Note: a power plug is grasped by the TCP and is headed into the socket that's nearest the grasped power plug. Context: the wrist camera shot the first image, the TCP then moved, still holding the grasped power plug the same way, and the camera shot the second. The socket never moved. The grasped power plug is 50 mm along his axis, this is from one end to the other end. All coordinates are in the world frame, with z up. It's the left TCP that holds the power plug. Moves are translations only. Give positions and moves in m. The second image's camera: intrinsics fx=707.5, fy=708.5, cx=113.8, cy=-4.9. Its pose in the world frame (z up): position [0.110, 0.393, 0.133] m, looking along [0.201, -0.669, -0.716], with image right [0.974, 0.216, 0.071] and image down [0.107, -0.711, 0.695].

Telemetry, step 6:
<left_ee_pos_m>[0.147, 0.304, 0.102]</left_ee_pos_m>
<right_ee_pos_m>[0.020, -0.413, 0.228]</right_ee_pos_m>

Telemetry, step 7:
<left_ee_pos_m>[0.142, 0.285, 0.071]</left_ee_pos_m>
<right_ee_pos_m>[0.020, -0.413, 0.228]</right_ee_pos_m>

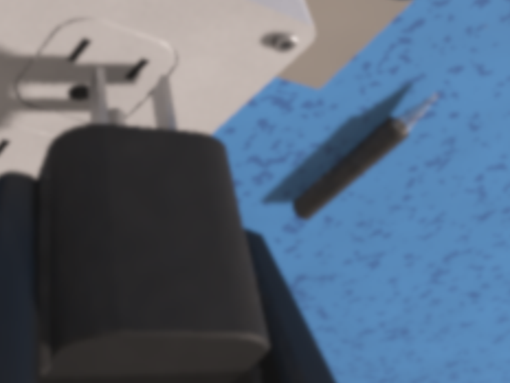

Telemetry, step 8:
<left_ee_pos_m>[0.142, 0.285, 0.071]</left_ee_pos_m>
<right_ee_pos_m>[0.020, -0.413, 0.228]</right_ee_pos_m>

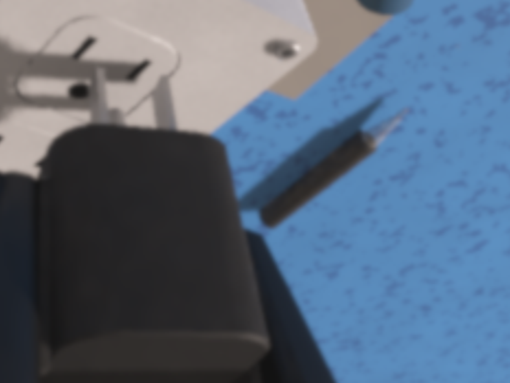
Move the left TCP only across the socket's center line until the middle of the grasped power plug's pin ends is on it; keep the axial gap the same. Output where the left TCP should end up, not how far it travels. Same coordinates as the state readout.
[0.137, 0.288, 0.071]
